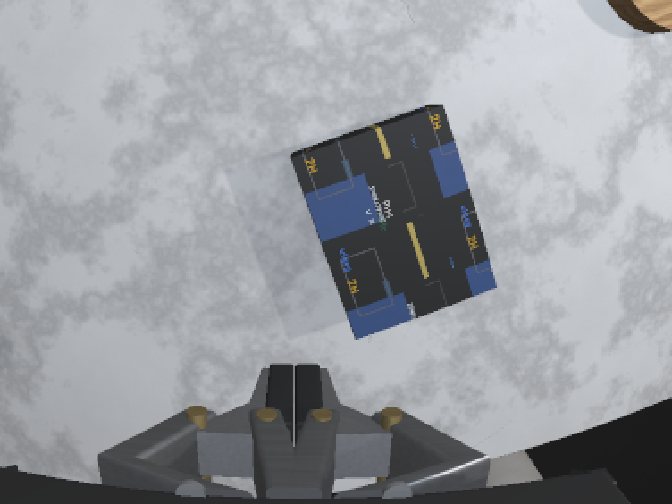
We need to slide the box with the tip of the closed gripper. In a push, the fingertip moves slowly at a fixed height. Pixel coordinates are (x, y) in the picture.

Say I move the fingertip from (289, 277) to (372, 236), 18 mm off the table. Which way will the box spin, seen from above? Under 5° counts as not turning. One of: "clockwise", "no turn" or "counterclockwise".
no turn
